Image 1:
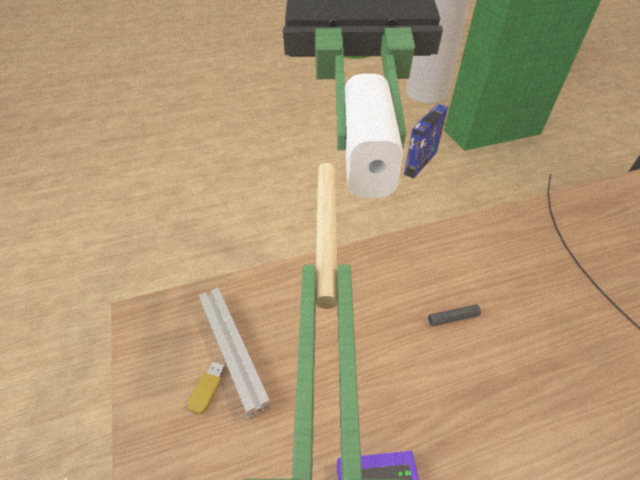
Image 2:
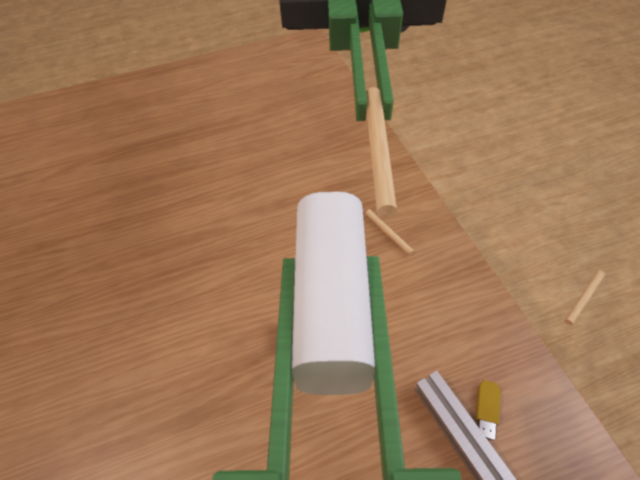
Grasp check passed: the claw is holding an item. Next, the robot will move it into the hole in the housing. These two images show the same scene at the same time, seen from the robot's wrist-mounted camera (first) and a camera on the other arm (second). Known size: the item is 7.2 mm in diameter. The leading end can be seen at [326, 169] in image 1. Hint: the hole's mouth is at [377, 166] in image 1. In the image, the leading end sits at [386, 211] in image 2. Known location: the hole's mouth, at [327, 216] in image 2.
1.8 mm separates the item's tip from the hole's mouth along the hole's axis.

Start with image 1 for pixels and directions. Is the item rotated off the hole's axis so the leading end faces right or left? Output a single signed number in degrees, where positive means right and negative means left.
0
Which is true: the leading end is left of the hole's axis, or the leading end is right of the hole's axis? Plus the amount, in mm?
21.7 mm left
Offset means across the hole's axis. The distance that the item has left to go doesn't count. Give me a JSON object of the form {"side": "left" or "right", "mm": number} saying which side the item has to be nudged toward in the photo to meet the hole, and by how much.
{"side": "right", "mm": 21.7}
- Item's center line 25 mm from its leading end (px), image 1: [326, 208]
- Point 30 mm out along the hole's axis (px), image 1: [383, 214]
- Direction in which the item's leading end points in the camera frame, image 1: [0.01, -0.73, 0.68]
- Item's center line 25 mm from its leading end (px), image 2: [381, 162]
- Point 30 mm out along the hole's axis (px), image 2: [326, 158]
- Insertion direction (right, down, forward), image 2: [0.01, 0.82, -0.57]
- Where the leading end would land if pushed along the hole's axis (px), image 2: [387, 215]
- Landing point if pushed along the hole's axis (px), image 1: [326, 167]
